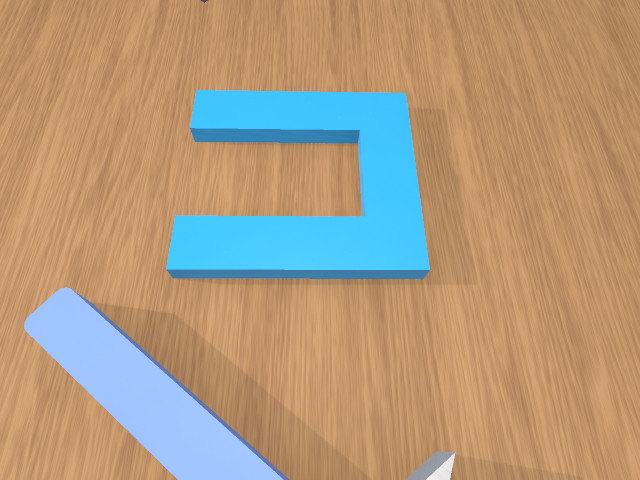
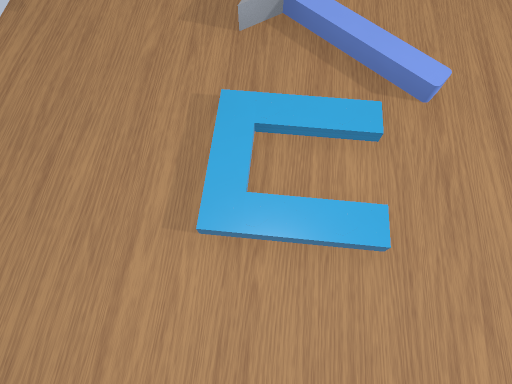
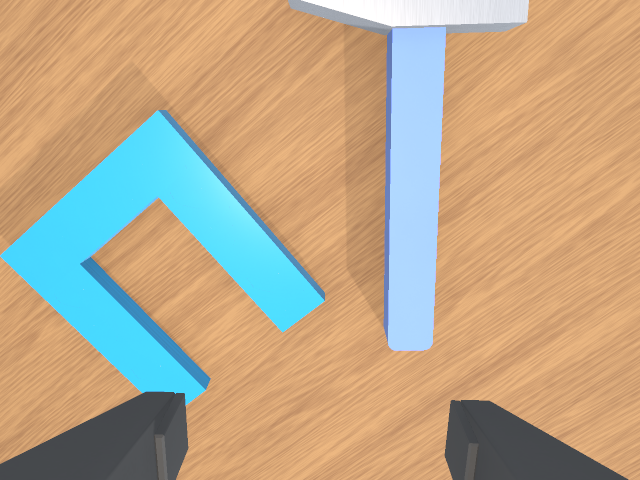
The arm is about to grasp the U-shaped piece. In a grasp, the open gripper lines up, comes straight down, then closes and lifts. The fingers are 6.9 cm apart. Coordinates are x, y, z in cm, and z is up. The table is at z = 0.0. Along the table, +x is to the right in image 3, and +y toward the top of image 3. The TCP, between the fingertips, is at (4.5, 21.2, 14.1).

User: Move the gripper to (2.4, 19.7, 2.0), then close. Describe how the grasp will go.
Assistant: The fingers miss it, and close on air.

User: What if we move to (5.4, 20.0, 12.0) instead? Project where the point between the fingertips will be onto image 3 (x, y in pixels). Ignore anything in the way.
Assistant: (348, 413)
